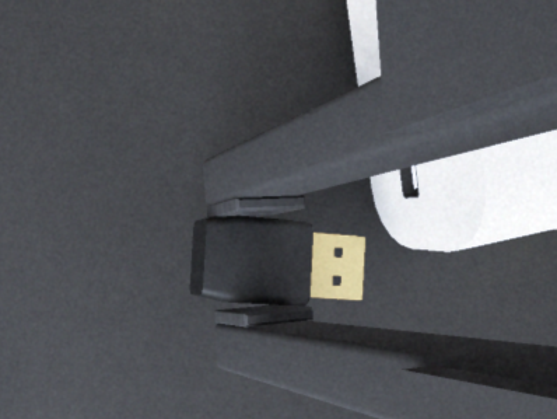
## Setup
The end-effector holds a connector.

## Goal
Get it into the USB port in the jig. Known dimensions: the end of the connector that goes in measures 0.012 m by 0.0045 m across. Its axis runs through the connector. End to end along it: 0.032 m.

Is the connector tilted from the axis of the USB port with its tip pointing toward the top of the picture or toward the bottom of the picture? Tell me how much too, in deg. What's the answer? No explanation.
Down, 15°
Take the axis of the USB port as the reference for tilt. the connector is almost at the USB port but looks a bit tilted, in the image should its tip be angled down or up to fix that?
its tip should be angled up.
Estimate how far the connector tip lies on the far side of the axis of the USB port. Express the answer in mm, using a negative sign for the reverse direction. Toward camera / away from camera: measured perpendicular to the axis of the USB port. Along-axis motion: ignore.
3.9
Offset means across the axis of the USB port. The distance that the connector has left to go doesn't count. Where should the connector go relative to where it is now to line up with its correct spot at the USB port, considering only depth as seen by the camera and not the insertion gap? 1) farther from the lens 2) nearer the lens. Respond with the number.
2
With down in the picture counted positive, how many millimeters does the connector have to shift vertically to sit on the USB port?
-17.9 mm
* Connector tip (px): (358,268)
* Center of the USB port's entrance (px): (407,164)
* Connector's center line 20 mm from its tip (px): (261,261)
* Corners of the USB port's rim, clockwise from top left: (395,132), (410,130), (418,196), (403,196)
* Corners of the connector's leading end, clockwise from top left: (354,238), (366,237), (363,300), (351,299)
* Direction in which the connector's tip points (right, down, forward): [0.94, 0.07, 0.34]
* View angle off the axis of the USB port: 57°
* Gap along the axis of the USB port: 12.4 mm
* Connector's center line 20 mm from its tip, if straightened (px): (264,289)
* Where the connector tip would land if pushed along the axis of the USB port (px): (413,256)
